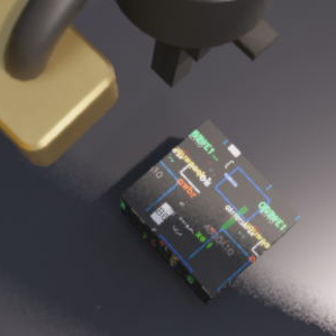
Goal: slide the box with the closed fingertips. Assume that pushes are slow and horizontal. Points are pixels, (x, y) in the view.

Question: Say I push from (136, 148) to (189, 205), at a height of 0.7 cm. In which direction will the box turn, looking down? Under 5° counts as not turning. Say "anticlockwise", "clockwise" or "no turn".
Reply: no turn
